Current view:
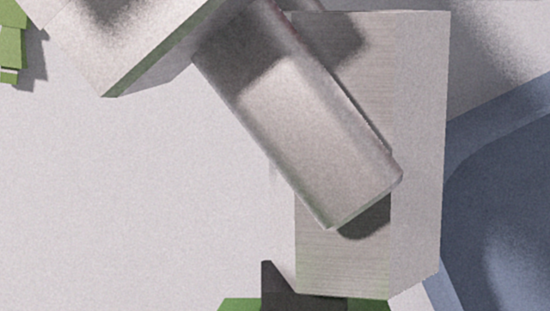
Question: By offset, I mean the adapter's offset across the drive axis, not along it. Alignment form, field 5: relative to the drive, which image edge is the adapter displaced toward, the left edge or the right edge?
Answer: Right edge
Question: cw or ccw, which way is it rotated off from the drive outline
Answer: cw
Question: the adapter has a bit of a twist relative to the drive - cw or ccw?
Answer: cw
